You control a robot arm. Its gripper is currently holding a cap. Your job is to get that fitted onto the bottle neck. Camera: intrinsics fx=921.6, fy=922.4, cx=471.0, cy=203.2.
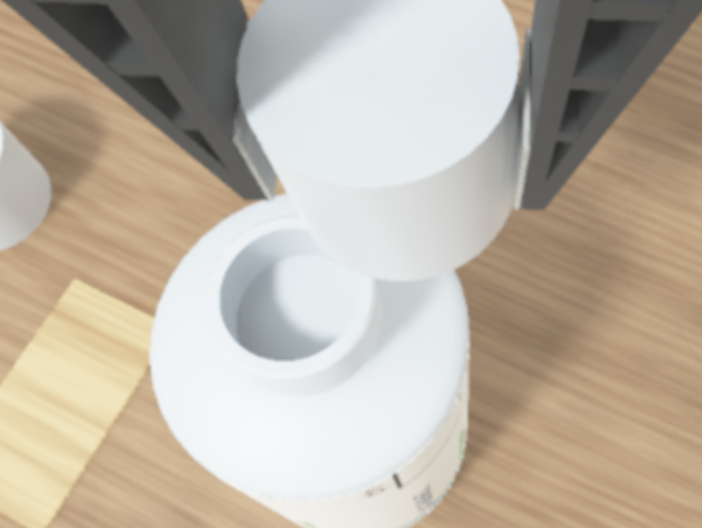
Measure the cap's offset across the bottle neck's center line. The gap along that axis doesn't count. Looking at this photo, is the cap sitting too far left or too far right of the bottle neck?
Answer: It's sitting too far right.
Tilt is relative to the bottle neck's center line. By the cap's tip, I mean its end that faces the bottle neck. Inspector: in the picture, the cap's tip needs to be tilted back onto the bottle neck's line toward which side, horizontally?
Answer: Left
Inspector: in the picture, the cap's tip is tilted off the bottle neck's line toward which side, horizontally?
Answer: Right
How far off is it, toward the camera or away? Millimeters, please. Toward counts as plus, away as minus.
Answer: -6.4 mm
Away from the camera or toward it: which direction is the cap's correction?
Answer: Toward the camera.
